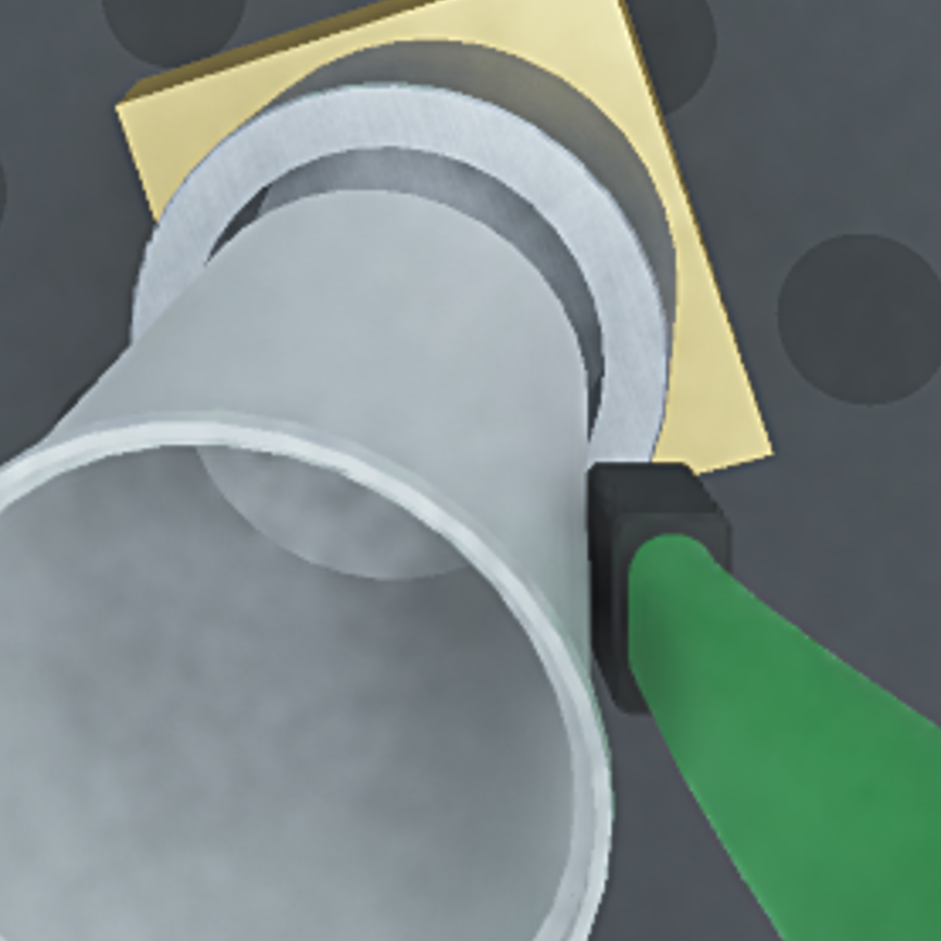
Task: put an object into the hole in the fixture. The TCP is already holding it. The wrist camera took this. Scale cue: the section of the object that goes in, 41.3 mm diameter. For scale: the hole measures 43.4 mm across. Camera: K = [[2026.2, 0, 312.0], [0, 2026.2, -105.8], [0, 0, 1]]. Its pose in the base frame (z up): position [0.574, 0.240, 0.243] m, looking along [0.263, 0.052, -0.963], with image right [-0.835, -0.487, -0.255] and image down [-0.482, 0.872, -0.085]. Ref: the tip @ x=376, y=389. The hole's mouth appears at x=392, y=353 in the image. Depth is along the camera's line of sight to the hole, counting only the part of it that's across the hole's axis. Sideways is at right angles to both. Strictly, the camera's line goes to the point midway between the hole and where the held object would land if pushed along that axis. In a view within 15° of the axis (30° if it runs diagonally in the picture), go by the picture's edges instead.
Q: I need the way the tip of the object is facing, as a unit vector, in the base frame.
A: [0.18, -0.21, -0.96]
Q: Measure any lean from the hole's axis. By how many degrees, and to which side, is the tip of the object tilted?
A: 3.2° to the left
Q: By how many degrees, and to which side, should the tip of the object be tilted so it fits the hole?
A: 3.2° to the right
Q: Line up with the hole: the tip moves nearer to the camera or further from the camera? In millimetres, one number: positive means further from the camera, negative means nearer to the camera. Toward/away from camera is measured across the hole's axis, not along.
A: -0.6
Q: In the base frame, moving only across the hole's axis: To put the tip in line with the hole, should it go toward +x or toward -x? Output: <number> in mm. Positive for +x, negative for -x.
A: 0.3
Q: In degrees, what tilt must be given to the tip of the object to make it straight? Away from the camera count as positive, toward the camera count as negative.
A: +5.6°
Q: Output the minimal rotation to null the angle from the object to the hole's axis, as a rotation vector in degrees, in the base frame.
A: [6, 3, 0]
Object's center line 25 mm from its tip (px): x=328, y=512
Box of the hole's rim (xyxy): [190, 147, 603, 556]
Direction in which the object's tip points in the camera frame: [0.20, -0.19, 0.96]
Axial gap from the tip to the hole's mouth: 9.7 mm
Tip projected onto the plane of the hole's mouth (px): x=392, y=360
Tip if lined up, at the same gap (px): x=376, y=383
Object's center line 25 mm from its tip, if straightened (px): x=327, y=481
